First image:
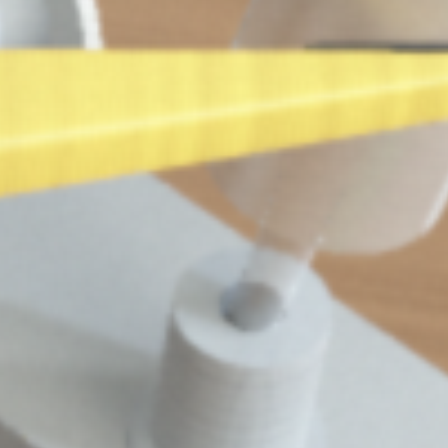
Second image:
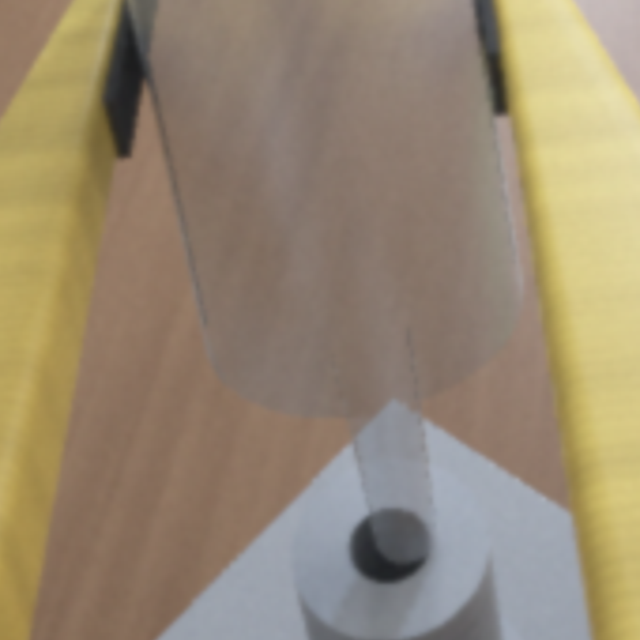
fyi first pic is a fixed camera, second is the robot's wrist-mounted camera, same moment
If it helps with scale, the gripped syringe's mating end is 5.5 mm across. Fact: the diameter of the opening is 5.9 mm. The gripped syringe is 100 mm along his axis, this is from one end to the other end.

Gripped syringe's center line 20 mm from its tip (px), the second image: (360, 291)
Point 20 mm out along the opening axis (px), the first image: (284, 144)
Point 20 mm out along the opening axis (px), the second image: (350, 336)

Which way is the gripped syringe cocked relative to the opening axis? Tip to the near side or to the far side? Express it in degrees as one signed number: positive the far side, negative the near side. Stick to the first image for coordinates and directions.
-4

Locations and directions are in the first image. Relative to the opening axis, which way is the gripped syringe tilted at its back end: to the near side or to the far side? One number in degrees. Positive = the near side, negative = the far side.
-4
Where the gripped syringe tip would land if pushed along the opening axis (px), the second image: (408, 543)

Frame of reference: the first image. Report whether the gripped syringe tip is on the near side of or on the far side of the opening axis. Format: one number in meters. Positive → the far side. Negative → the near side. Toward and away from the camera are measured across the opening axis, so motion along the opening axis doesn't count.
-0.0013

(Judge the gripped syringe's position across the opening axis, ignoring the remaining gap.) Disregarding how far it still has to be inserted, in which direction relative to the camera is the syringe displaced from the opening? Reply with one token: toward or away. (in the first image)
toward
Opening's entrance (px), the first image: (252, 306)
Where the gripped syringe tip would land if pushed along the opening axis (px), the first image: (252, 317)
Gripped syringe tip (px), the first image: (253, 313)
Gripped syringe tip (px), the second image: (407, 537)
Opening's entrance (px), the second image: (389, 544)
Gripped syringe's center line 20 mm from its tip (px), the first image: (327, 149)
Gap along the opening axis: 0.0005 m

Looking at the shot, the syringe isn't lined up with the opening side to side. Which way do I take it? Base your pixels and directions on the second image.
Left

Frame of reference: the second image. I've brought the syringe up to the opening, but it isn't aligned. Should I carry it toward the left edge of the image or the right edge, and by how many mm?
The left edge, 1.3 mm

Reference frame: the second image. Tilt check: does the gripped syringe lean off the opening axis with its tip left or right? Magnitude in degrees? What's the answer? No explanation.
0 degrees
